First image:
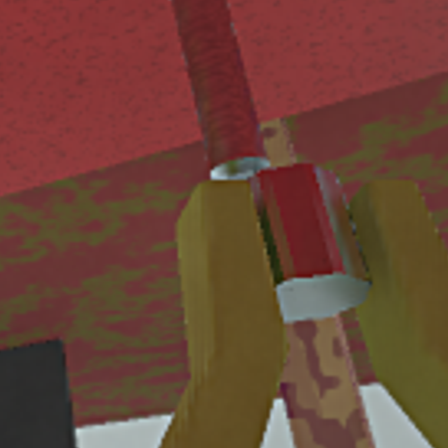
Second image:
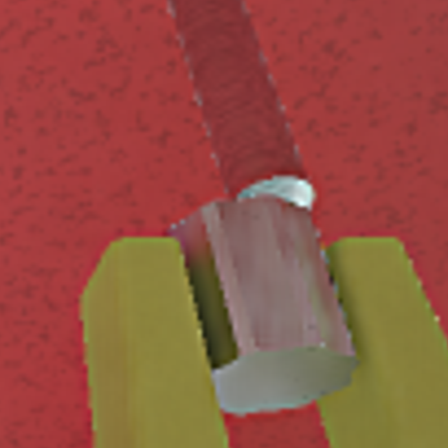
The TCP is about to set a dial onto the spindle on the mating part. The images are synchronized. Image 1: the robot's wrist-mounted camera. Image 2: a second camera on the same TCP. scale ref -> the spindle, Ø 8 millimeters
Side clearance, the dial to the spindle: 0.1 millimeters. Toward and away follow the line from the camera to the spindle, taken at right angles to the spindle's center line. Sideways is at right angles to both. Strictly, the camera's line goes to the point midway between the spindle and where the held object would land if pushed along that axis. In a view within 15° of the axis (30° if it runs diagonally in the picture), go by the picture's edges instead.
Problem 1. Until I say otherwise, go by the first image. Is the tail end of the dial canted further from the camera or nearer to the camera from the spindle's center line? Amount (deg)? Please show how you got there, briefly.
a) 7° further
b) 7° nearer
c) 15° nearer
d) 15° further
If it were straight, the dial would be seen about 68° from end-on
It's seen about 61° from end-on
Its tail end leans 68 - 61 = 7° nearer to the camera, so its leading end points further from the camera
Answer: b
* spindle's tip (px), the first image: (242, 179)
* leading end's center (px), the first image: (280, 190)
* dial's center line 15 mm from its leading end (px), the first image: (306, 287)
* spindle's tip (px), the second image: (275, 215)
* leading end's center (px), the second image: (232, 233)
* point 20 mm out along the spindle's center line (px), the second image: (329, 379)
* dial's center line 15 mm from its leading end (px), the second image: (269, 365)
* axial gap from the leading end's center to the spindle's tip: 2.2 mm
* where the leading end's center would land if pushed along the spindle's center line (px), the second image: (227, 217)
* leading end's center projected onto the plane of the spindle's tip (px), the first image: (276, 176)

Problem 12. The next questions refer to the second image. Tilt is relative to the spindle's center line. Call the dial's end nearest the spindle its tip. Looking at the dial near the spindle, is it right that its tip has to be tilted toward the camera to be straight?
No

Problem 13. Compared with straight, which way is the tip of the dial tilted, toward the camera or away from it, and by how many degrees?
Toward the camera, 7°
